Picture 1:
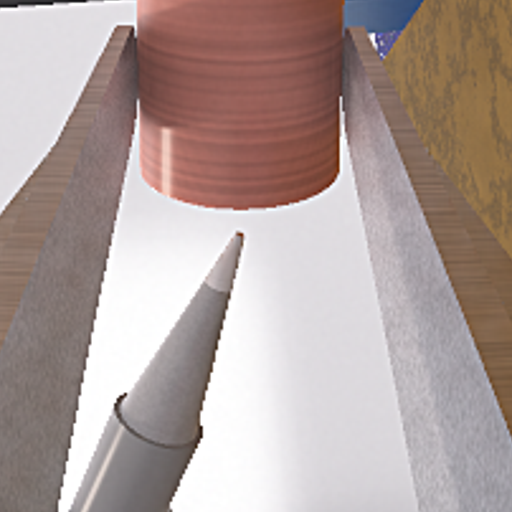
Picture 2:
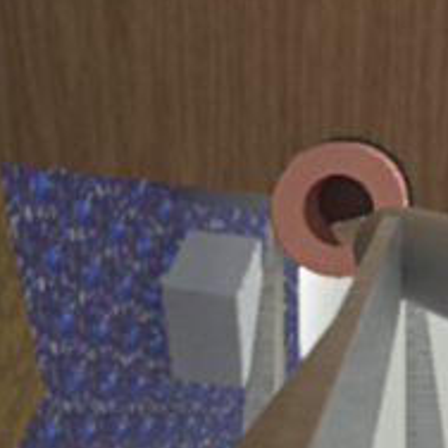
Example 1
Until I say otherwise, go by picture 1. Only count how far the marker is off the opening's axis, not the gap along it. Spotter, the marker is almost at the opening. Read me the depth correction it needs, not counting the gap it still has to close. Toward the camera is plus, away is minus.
-3 mm

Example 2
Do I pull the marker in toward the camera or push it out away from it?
Push it out away from the camera, 3 mm.

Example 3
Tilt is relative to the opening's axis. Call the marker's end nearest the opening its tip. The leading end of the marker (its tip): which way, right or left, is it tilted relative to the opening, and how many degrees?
Right, 21°

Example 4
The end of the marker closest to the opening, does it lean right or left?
It leans right.

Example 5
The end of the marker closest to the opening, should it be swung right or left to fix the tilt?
It should be swung left.
